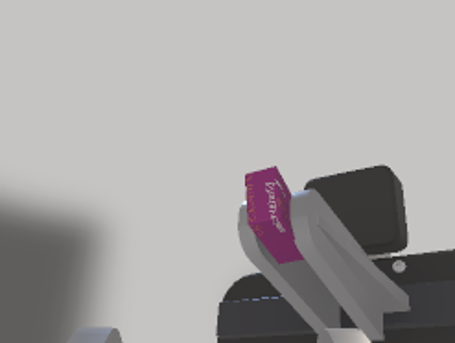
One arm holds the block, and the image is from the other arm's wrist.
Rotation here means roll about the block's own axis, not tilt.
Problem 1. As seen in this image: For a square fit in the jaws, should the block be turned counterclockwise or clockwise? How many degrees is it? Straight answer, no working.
clockwise, 7°
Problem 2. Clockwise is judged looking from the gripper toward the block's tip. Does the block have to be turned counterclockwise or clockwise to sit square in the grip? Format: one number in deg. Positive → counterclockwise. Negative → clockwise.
7
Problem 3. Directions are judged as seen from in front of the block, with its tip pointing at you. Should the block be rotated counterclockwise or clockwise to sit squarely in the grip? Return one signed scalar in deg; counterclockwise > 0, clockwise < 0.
-7
